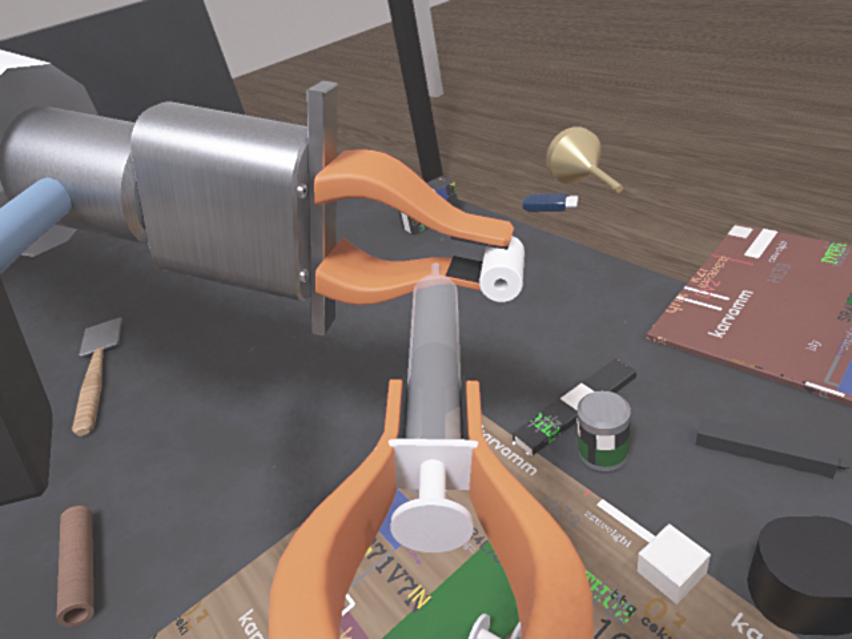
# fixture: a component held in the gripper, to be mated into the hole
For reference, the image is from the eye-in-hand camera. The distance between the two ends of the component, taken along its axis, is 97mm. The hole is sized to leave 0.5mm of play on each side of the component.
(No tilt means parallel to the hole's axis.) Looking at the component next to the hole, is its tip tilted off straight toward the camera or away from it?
Its tip is tilted off toward the camera.
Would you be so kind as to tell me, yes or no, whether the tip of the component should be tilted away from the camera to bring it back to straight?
Yes
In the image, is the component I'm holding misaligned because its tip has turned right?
No
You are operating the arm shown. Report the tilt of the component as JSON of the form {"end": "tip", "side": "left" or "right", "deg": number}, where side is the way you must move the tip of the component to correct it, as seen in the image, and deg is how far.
{"end": "tip", "side": "right", "deg": 8.6}
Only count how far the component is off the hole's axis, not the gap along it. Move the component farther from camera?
Yes
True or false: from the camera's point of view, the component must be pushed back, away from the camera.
True
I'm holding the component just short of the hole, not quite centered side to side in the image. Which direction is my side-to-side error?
Leftward.
